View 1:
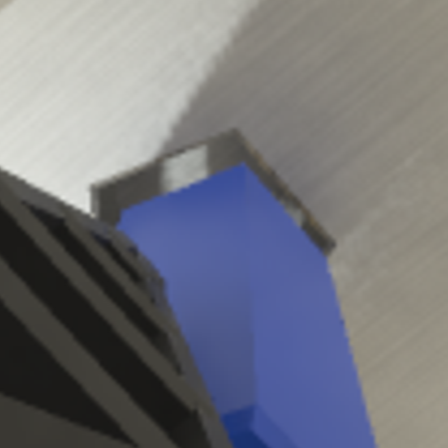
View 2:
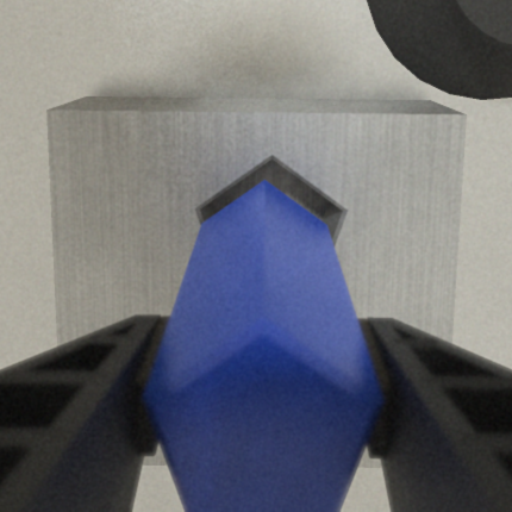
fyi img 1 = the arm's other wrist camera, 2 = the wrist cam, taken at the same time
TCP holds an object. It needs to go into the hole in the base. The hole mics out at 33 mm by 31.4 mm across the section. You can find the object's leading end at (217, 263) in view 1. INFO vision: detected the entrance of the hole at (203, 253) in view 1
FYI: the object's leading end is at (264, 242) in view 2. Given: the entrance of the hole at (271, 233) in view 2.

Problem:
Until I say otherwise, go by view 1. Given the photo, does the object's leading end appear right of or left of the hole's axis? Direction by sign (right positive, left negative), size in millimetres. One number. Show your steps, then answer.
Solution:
Tip at (217, 263), hole at (203, 253)
Gap along the axis ≈ 3.2 mm
Pushed straight in, it lands at (217, 256)
Its miss has a component of 14.2 px right
Scale that way ≈ 7.24 px/mm
Offset = 14.2 / 7.24 = 2.0 mm
So: 2.0
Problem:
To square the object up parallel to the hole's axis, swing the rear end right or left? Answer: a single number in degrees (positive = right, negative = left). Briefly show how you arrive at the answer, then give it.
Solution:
Tip at (217, 263)
30 mm back along its center line: (214, 341)
If it were straight, that would be at (214, 341)
The difference has a component of 0.0 px right
At about 8.95 px/mm, that's 0.0 / 8.95 = 0.0 mm
Its rear end leans asin(0.0 / 30) = 0° that way
So: 0
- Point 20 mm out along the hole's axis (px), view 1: (200, 299)
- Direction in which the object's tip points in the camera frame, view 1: [0.01, -0.18, 0.98]
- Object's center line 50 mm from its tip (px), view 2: (263, 332)
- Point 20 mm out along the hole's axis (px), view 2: (271, 260)
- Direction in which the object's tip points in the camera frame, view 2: [0.00, -0.18, 0.98]
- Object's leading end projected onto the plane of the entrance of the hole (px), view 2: (264, 238)
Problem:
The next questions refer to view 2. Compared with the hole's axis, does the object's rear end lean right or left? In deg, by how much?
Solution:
0°
